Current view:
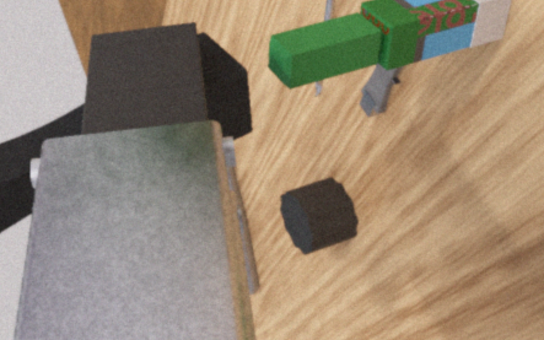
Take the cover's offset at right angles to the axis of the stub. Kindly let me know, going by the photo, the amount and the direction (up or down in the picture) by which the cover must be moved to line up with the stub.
Up, 1.0 mm
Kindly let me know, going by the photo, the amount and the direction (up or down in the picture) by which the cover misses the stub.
Down, 1.0 mm
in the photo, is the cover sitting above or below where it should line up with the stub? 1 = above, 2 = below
2
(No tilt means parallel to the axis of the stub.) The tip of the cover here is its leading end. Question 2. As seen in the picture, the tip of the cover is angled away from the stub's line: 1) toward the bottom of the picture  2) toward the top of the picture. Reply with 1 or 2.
2
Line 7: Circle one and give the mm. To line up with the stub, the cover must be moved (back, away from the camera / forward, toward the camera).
Back, away from the camera, 6.0 mm
